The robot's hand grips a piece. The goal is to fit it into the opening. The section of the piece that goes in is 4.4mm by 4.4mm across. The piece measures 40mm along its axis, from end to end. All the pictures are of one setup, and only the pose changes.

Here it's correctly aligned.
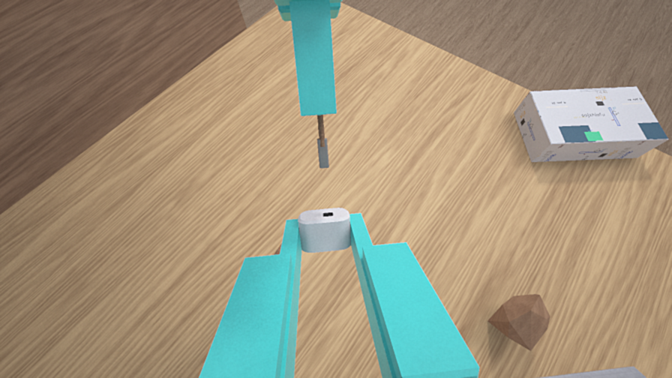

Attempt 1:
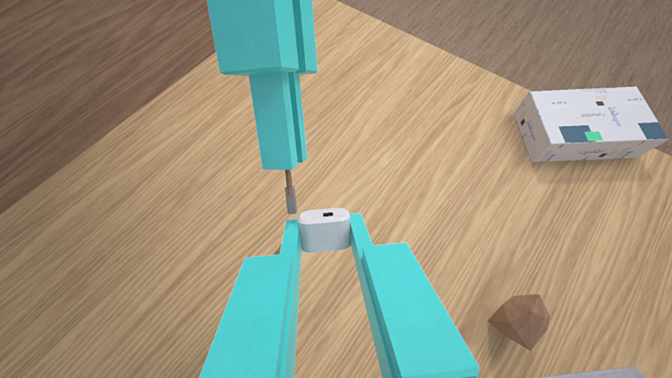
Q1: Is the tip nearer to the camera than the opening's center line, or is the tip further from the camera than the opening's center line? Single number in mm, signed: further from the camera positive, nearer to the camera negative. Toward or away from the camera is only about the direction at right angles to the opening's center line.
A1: 4.7
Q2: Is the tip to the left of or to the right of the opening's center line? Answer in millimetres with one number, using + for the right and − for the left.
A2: -16.7

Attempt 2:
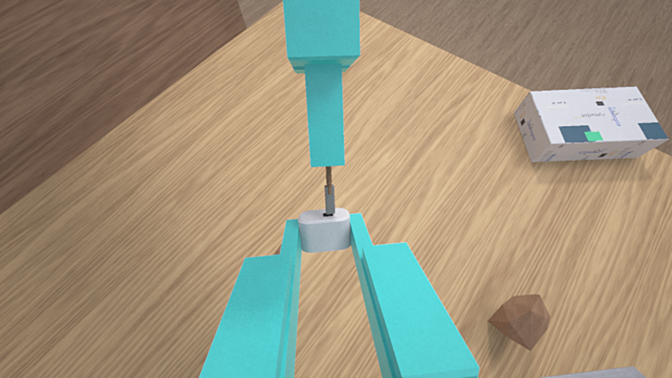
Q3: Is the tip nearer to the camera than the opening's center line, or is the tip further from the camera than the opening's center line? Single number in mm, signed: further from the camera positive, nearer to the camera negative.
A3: -2.5
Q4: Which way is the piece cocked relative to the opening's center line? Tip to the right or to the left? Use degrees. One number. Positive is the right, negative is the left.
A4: -2
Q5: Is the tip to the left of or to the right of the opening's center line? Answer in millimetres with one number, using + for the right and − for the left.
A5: 1.2

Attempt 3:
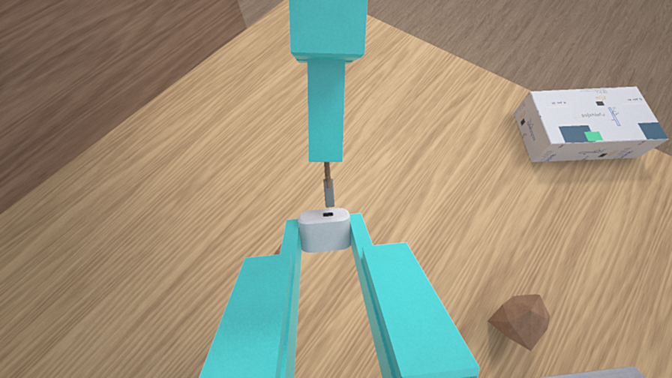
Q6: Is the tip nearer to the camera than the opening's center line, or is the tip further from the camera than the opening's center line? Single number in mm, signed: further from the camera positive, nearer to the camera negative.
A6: -0.2
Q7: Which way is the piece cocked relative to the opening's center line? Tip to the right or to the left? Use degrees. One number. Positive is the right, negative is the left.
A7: 0
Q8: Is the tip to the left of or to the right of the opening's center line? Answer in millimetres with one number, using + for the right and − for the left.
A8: 1.2
